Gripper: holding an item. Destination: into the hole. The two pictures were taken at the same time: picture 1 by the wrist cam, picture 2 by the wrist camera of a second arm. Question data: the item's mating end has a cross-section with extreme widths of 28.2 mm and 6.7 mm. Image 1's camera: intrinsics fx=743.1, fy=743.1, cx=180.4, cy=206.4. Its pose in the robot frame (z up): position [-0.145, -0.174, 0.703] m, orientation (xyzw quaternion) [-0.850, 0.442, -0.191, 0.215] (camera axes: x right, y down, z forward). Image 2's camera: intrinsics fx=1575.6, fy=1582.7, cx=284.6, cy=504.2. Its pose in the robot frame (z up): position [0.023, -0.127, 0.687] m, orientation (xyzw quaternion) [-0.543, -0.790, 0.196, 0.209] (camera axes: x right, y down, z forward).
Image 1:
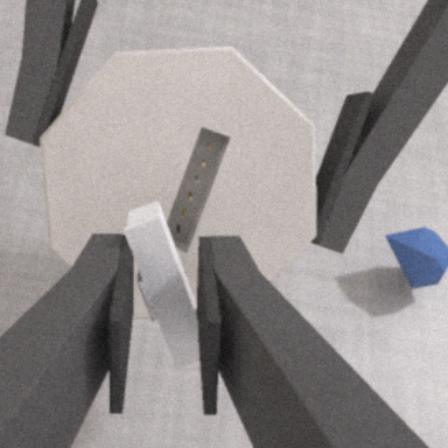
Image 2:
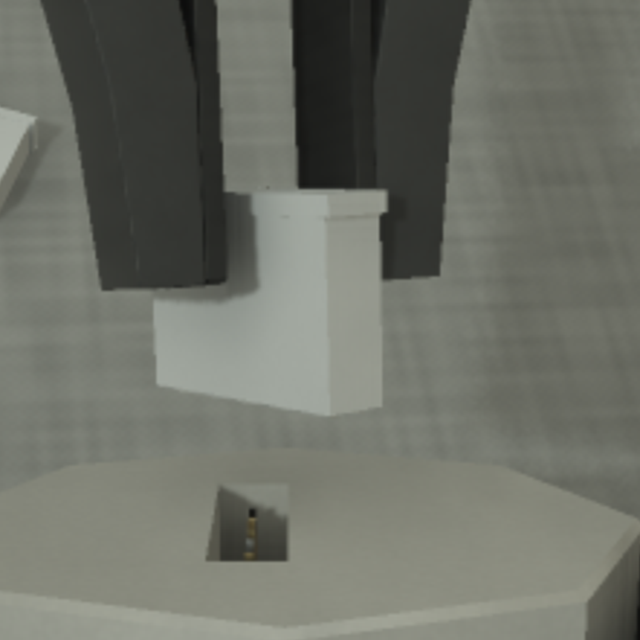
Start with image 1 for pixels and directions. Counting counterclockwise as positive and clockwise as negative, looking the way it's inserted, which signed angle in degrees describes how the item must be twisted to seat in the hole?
-39°

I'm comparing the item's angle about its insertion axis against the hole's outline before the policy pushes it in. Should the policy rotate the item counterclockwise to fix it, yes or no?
No.

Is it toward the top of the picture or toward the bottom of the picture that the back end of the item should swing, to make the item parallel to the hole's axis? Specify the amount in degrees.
up, 1°

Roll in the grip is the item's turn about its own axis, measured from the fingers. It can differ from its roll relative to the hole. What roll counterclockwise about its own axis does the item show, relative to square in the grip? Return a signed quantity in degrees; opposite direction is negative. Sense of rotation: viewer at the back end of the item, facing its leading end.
21

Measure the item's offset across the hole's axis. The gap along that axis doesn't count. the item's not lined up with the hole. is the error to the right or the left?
to the left

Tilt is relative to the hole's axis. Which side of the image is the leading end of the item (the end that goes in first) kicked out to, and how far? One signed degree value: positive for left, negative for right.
2°

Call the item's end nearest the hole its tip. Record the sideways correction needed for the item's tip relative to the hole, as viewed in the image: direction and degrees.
Right, 2°

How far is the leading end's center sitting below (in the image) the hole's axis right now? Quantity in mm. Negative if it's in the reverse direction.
15

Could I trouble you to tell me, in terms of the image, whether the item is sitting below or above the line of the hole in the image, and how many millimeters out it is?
Below, 15 mm
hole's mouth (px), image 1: (194, 191)
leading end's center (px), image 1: (165, 265)
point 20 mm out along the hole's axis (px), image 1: (197, 208)
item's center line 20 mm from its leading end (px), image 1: (168, 294)
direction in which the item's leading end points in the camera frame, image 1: [-0.04, -0.20, 0.98]
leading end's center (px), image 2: (264, 397)
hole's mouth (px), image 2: (250, 519)
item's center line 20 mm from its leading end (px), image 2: (256, 195)
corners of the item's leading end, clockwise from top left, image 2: (157, 387), (207, 379), (382, 409), (330, 419)
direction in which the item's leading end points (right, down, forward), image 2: [0.03, 0.97, 0.24]
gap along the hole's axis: 9 mm
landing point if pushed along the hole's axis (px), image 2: (264, 480)
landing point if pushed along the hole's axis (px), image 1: (165, 255)
